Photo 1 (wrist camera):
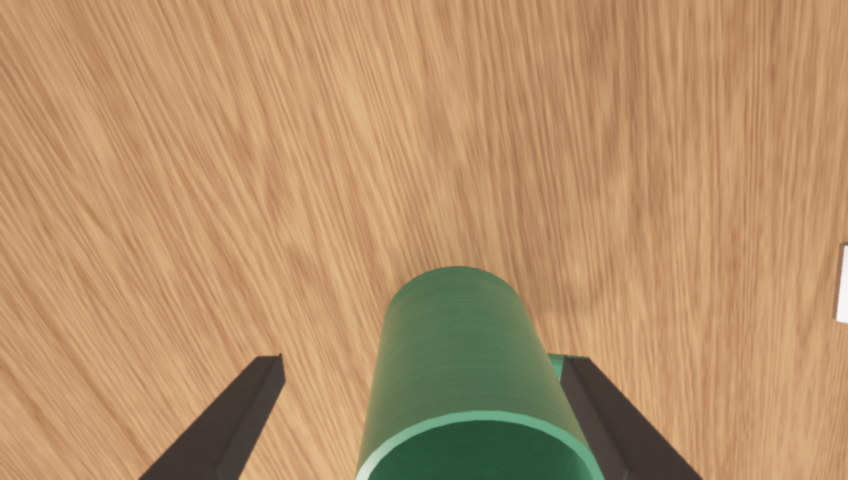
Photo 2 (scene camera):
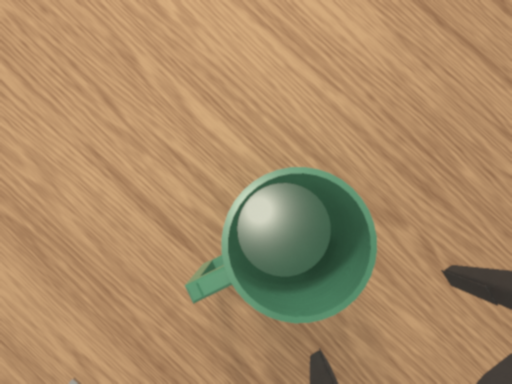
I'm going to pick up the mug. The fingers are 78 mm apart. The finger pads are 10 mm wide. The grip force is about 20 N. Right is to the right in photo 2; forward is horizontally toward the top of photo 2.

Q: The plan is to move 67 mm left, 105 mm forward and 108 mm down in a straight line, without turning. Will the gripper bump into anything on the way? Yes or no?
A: Yes
